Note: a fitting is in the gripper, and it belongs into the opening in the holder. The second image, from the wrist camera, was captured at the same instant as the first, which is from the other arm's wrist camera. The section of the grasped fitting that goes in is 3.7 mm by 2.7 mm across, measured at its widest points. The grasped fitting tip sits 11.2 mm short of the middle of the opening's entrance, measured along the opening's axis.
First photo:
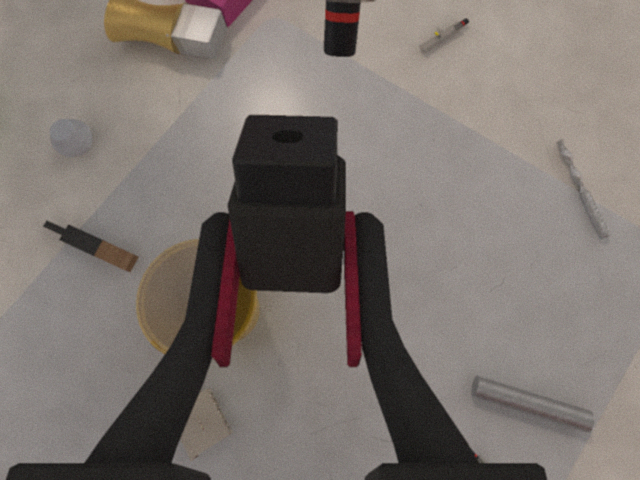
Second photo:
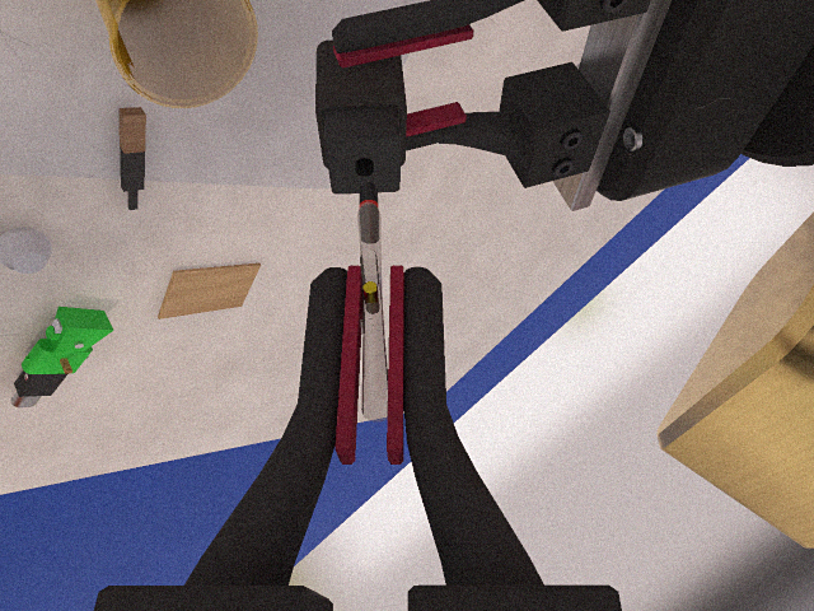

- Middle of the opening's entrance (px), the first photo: (288, 136)
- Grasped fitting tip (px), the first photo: (339, 52)
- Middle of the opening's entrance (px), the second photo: (364, 167)
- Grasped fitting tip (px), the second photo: (368, 190)
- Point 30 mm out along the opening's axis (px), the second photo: (371, 324)
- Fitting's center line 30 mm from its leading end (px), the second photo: (375, 376)
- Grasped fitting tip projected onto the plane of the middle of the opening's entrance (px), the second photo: (365, 137)
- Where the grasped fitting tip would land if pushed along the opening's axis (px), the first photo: (335, 139)

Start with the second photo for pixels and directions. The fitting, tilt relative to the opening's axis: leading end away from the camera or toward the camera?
Away

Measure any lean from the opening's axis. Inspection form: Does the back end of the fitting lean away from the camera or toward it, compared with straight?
The back end leans 2.0° toward the camera.

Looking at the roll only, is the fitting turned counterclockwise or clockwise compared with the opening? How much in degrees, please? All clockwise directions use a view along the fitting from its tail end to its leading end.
Counterclockwise, 1.5 deg

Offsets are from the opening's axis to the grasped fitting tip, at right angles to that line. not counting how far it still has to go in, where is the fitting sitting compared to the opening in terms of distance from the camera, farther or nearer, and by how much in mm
nearer, 6.3 mm

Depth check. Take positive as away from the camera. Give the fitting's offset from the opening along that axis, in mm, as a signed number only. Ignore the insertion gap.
-6.3

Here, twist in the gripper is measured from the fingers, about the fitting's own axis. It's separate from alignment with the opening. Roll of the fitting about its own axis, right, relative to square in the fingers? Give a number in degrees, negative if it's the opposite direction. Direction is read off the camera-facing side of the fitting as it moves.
-0.1
